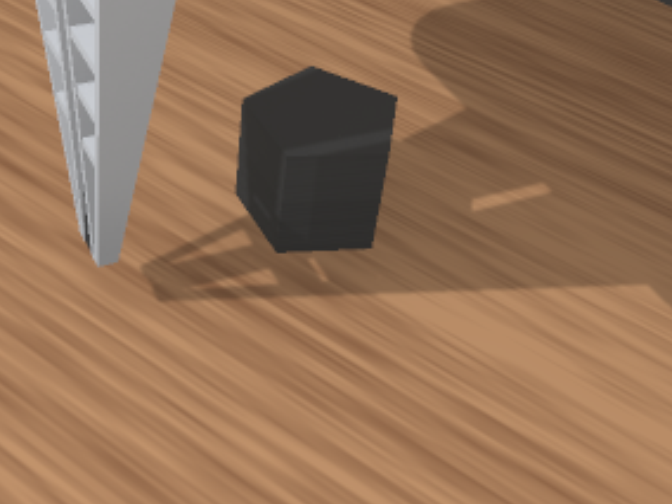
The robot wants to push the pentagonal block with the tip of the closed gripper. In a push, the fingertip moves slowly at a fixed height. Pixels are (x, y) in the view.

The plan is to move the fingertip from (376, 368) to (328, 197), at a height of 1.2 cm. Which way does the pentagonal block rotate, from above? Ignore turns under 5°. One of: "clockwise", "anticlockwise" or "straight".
straight

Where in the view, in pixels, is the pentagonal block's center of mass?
(319, 161)

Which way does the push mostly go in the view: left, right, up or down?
up
